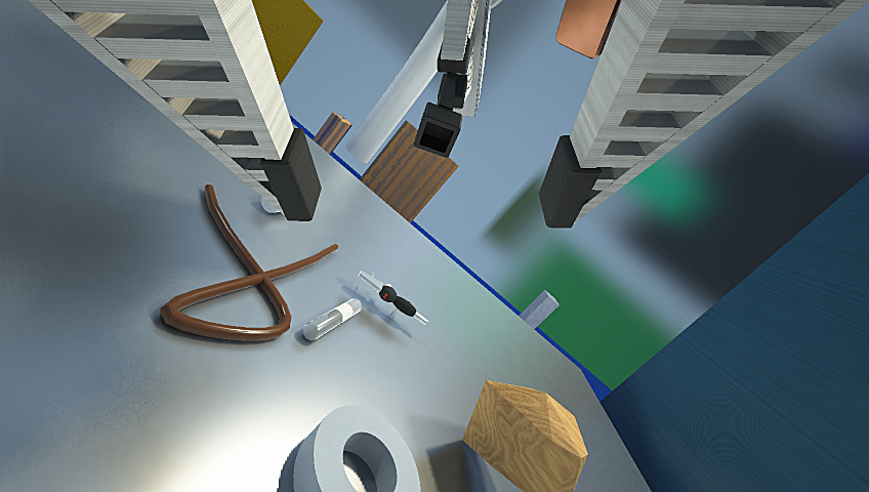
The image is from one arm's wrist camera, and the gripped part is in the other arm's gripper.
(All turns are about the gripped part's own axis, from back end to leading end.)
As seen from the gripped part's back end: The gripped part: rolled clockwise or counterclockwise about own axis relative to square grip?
counterclockwise
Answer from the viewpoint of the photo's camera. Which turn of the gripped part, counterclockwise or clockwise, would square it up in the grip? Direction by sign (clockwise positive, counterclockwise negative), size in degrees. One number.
-18.1
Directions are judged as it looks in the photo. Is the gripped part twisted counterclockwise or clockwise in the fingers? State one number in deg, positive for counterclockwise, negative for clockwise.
-18.1
